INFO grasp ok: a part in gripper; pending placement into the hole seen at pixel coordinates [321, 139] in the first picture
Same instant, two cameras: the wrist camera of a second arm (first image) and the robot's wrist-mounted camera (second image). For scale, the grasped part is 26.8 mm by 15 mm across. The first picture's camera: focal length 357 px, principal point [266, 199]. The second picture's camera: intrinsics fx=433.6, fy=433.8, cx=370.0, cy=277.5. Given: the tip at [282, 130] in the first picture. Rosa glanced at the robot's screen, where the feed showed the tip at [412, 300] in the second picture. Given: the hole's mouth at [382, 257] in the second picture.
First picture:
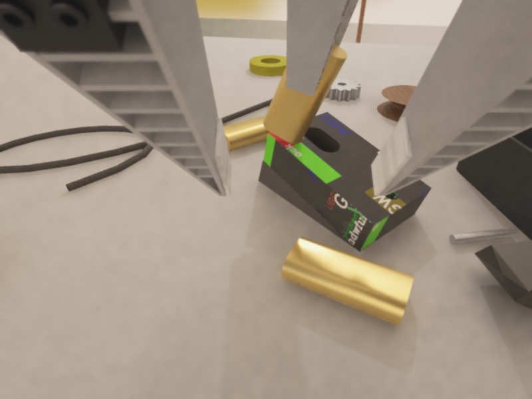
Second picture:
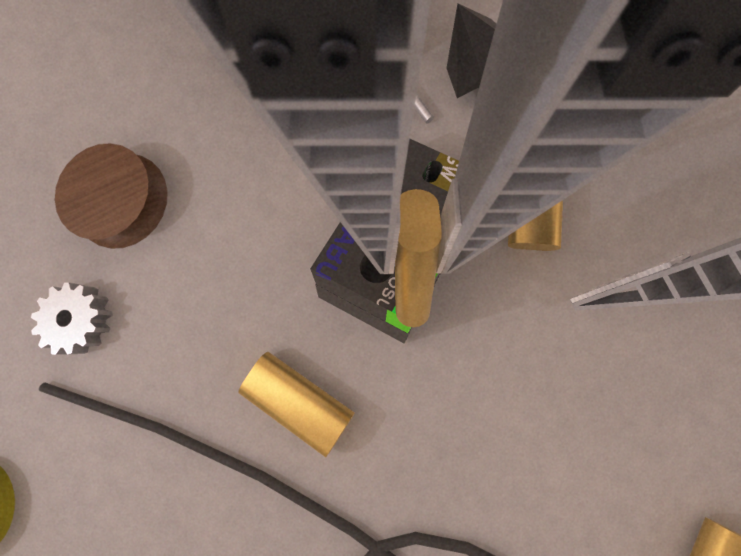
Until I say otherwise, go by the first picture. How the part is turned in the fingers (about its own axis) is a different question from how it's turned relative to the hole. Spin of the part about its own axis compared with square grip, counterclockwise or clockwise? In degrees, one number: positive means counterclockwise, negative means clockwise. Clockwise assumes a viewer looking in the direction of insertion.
0
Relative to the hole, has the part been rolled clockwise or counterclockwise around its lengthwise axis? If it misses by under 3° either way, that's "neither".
Counterclockwise
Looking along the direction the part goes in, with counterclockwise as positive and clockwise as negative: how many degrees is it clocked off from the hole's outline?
29°
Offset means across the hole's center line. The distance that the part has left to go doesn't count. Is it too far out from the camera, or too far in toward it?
Too far in toward the camera, 8.5 mm.
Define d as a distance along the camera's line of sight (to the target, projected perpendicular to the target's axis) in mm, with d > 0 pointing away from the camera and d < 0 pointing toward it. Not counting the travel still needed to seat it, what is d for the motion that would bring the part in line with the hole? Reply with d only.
8.5
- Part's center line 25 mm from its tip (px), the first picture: [298, 97]
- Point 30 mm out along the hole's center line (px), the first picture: [334, 97]
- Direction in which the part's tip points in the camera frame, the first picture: [-0.33, 0.63, 0.70]
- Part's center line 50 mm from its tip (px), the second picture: [416, 232]
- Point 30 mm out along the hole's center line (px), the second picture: [384, 229]
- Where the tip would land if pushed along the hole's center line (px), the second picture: [411, 303]
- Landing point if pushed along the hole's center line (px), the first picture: [281, 137]
